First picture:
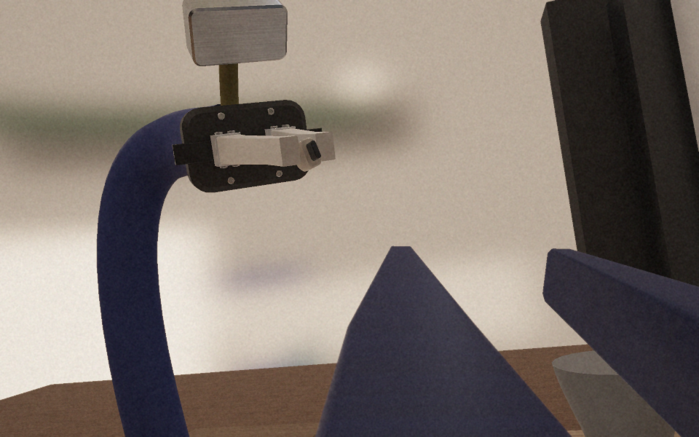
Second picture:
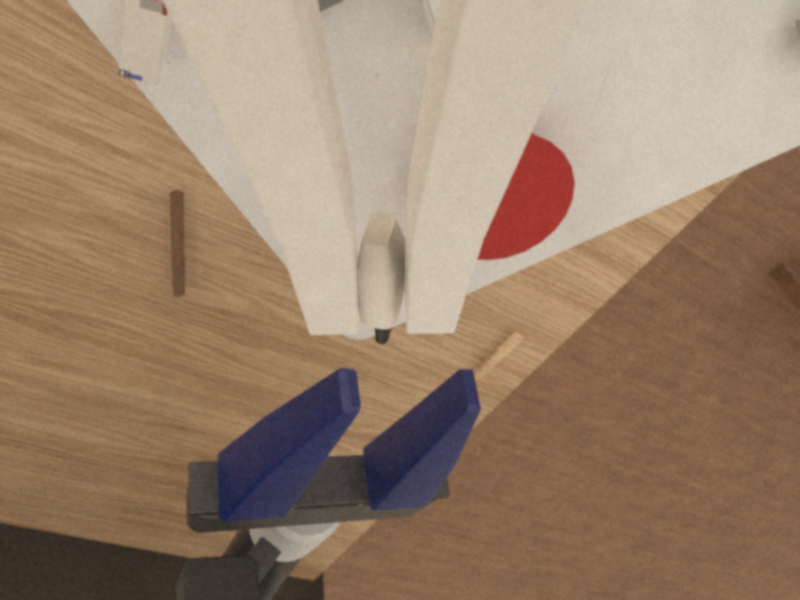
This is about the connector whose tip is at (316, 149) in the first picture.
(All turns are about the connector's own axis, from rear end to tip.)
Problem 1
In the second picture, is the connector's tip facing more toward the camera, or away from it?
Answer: Away
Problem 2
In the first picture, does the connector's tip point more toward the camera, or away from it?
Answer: Toward
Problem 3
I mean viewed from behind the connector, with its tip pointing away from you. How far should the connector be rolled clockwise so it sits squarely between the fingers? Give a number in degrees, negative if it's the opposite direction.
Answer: -13
